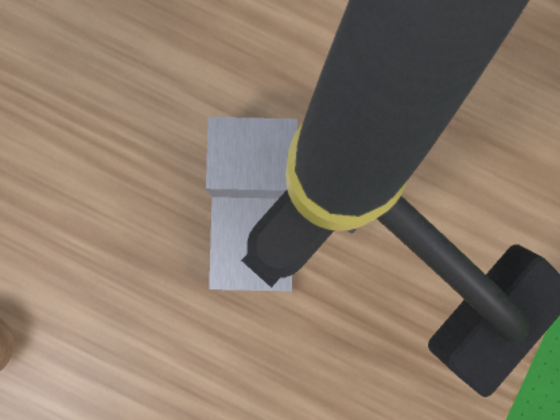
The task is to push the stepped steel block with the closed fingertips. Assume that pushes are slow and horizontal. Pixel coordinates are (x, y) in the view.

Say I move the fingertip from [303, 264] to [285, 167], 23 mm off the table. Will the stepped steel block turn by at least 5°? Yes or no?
Yes

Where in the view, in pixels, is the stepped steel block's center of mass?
[252, 179]

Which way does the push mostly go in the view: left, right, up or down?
up
